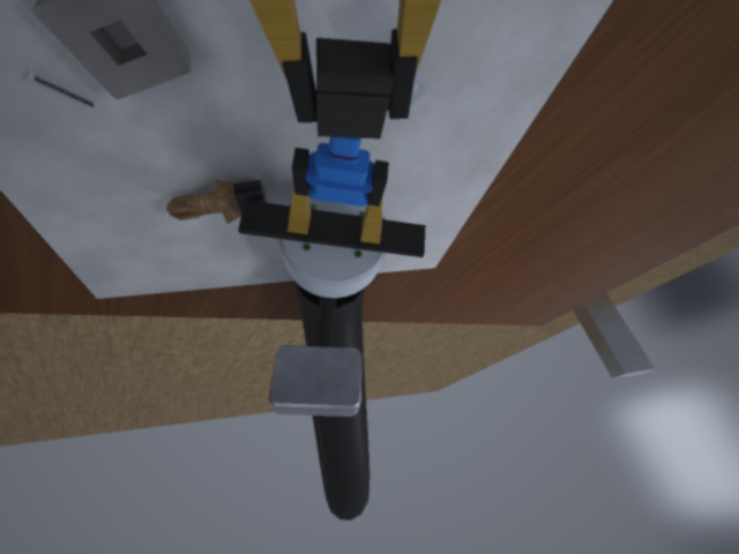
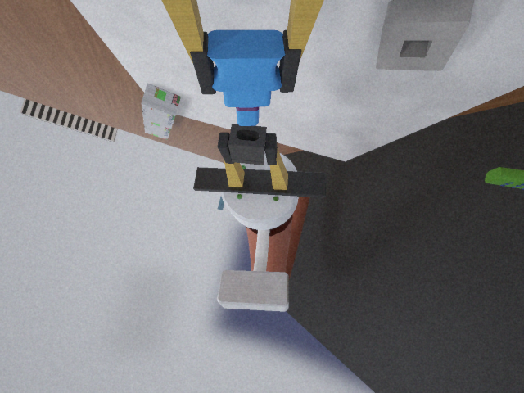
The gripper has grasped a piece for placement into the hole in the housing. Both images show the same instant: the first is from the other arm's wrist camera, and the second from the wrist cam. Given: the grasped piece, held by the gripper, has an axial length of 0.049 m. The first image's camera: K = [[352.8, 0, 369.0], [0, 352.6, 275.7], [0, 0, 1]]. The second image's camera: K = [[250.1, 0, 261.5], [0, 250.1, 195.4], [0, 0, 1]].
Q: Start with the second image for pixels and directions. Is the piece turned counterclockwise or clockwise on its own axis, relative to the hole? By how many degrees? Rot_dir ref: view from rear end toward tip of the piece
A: Counterclockwise, 8°
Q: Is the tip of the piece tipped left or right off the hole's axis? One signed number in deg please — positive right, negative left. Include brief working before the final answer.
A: Tip at [248, 122]
30 mm back along its center line: [246, 80]
If it were straight, that would be at [246, 85]
The difference has a component of 1.1 px right
At about 2.07 px/mm, that's 1.1 / 2.07 = 0.5 mm
Its rear end leans asin(0.5 / 30) = 1° that way, so its tip points left
Answer: -1
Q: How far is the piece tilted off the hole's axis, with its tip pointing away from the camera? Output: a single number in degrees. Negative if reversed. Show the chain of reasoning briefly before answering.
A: Tip at [248, 122]
30 mm back along its center line: [246, 80]
If it were straight, that would be at [246, 85]
The difference has a component of 4.9 px away from the camera
At about 1.68 px/mm, that's 4.9 / 1.68 = 2.9 mm
Its rear end leans asin(2.9 / 30) = 6° that way, so its tip points towards the camera
Answer: -6
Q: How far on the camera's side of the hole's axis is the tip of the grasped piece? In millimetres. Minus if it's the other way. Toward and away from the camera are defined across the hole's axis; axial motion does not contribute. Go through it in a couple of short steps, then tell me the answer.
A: The second image: tip at [248, 122], hole at [247, 135]
The first image: tip at [346, 133], hole at [348, 120]
Let g be the gap along the axis, d the offset away from the second image's camera, and s the offset to the right in the second image
s ≈ 0.5 mm
In the second image it looks 7.4 mm out along the axis: 0.53 g + 0.85 d = 7.4
In the first image it looks 4.6 mm out along the axis: 0.65 g - 0.76 d - 0.03 s = 4.6
Solving: g = 10.0 mm, d = 2.5 mm
Answer: -2.5
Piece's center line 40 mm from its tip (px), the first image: [340, 179]
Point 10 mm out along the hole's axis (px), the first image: [346, 138]
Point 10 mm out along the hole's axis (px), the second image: [247, 126]
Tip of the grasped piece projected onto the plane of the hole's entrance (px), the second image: [248, 131]
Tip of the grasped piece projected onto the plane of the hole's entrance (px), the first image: [347, 114]
